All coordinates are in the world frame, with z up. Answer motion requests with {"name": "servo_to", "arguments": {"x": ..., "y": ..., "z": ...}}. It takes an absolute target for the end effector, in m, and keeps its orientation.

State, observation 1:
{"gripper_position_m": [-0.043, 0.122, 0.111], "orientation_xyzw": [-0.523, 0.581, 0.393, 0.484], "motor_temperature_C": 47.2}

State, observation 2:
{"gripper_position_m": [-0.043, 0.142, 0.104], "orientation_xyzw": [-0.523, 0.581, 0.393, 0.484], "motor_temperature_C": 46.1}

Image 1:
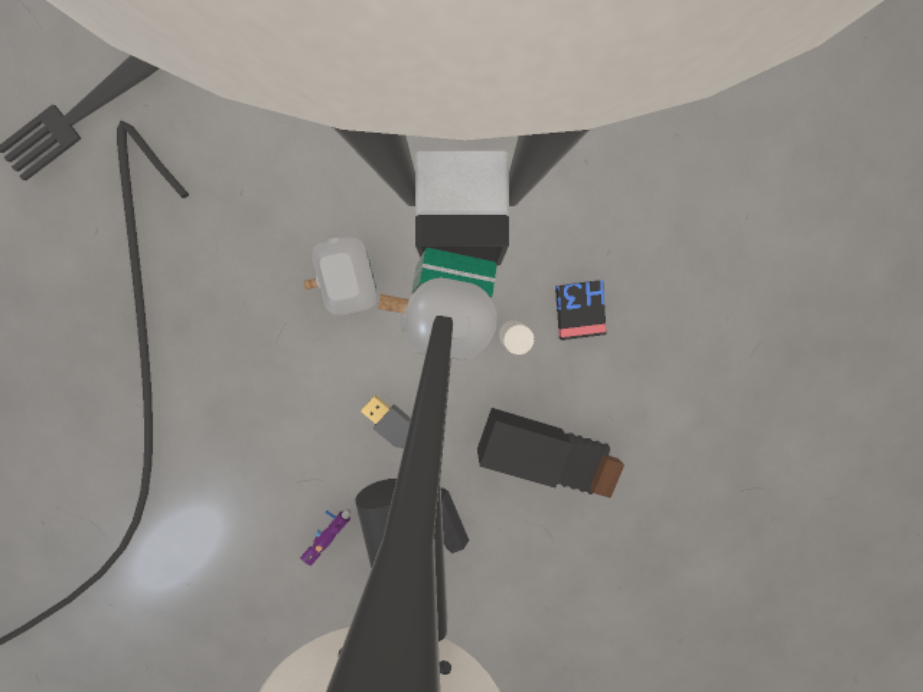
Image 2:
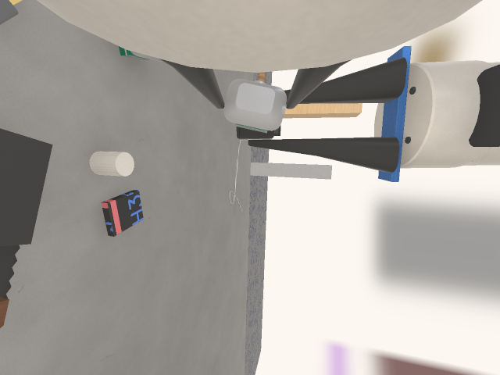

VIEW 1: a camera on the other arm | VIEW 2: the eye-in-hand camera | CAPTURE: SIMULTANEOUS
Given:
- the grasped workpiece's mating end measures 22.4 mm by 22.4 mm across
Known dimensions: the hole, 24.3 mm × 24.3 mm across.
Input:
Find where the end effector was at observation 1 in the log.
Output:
[-0.043, 0.122, 0.111]
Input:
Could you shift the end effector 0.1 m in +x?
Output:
{"name": "servo_to", "arguments": {"x": 0.057, "y": 0.142, "z": 0.104}}
